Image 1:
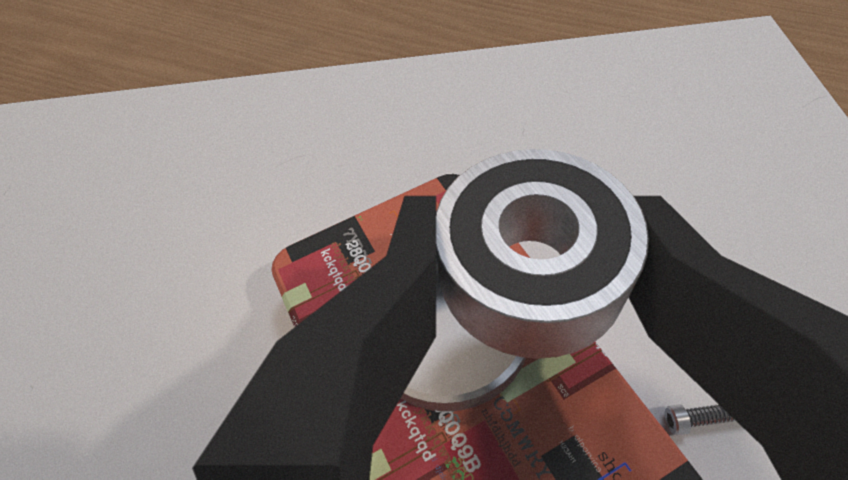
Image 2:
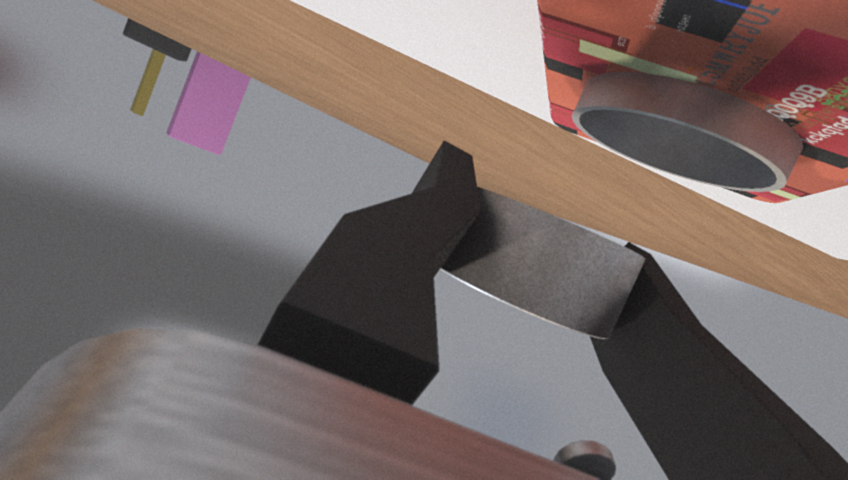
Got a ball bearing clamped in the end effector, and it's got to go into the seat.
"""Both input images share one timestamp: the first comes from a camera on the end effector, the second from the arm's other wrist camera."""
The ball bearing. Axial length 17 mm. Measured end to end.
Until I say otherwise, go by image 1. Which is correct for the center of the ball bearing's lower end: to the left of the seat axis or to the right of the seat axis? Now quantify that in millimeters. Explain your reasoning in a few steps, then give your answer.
Leading end at [531, 270], seat at [445, 317]
Gap along the axis ≈ 24.2 mm
Pushed straight in, it lands at [523, 317]
Its miss has a component of 78.0 px to the right
Scale that way ≈ 3.85 px/mm
Offset = 78.0 / 3.85 = 20.3 mm
So: 20.3 mm right
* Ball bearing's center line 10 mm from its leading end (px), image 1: [535, 245]
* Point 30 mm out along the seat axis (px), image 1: [438, 256]
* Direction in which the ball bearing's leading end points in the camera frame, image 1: [0.07, 0.55, 0.83]
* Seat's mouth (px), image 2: [670, 151]
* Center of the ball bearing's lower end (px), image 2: [547, 219]
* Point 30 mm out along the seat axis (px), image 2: [613, 277]
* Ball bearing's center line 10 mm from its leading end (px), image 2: [528, 263]
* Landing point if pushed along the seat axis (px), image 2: [595, 111]
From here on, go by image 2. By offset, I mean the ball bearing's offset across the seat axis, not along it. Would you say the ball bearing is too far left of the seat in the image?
Yes
